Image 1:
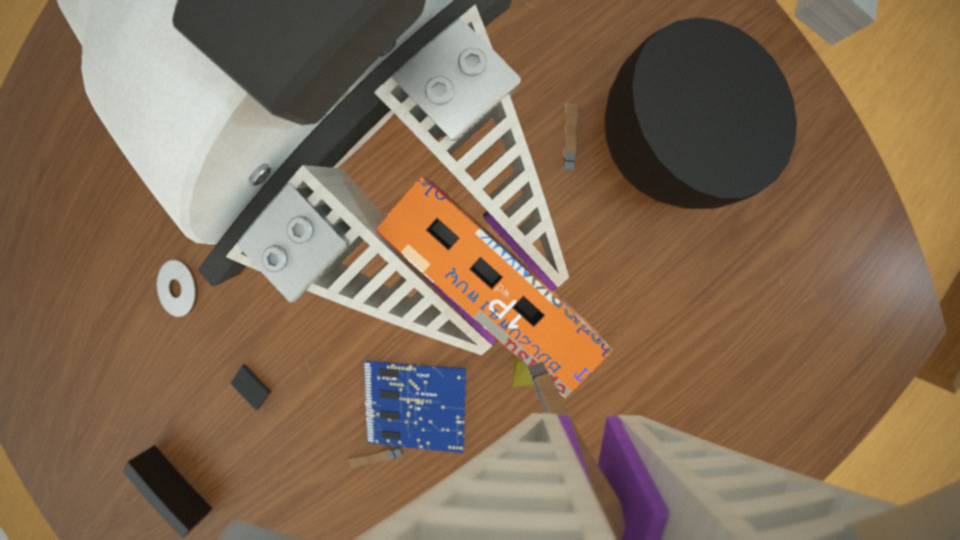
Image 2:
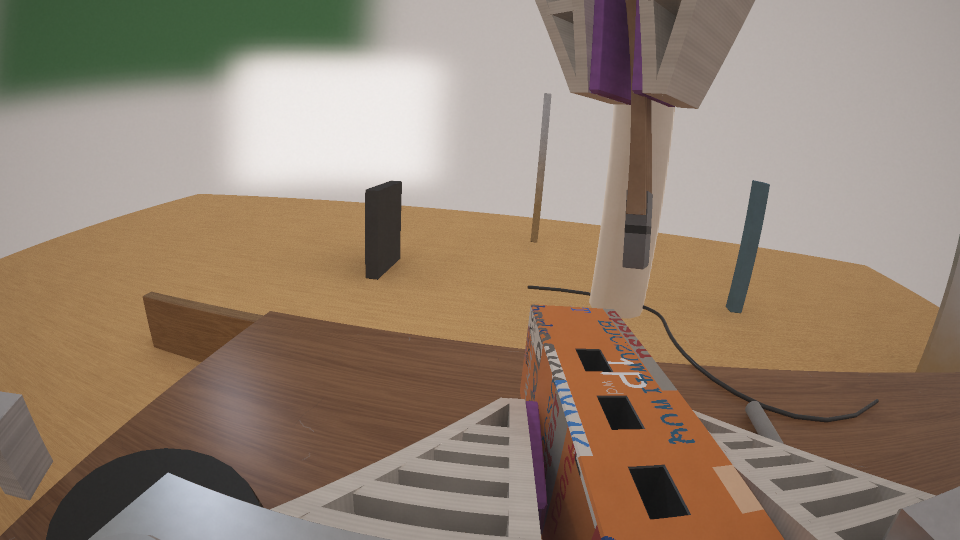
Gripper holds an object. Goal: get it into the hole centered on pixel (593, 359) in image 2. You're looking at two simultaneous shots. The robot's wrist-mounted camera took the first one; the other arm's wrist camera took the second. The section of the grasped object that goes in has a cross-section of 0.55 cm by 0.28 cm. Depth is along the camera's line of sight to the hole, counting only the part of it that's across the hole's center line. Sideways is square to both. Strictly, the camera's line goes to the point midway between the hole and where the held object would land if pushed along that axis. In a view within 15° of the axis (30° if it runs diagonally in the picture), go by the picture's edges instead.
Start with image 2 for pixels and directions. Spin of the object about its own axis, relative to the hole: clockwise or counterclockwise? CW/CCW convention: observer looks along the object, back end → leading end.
Clockwise
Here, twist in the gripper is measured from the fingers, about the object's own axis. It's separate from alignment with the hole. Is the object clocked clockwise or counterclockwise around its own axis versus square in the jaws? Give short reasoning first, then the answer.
Across its leading end, its midline runs from (625, 265) to (646, 267)
Square in the fingers, that would run from (627, 265) to (644, 268)
So it's rolled about 22° counterclockwise
So: Counterclockwise
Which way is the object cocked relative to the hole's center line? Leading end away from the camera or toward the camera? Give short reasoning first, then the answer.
If it were straight, the object would be seen about 78° from end-on
It's seen about 84° from end-on
Its back end leans 84 - 78 = 6° away from the camera, so its leading end points toward the camera
So: Toward
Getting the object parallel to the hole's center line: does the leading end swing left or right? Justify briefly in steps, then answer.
Leading end at (635, 266)
20 mm back along its center line: (641, 116)
If it were straight, that would be at (654, 114)
The difference has a component of 12.1 px left
At about 7.59 px/mm, that's 12.1 / 7.59 = 1.6 mm
Its back end leans asin(1.6 / 20) = 5° that way, so its leading end points right
So: Left
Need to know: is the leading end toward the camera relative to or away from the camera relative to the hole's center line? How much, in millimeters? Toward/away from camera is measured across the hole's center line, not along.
Away, 9.2 mm
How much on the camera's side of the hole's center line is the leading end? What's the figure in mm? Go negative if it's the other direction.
-9.2
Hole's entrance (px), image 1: (528, 311)
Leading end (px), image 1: (538, 376)
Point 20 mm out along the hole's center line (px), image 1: (538, 341)
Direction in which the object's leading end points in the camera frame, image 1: [-0.09, -0.20, 0.98]
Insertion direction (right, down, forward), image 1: [0.04, -0.13, 0.99]
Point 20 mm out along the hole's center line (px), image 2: (619, 191)
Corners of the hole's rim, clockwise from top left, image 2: (576, 348), (599, 349), (611, 371), (586, 370)
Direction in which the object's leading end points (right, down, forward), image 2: [-0.04, 0.99, 0.13]
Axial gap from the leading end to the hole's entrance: 10.0 mm
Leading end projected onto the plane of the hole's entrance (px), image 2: (623, 336)
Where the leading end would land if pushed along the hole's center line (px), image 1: (534, 357)
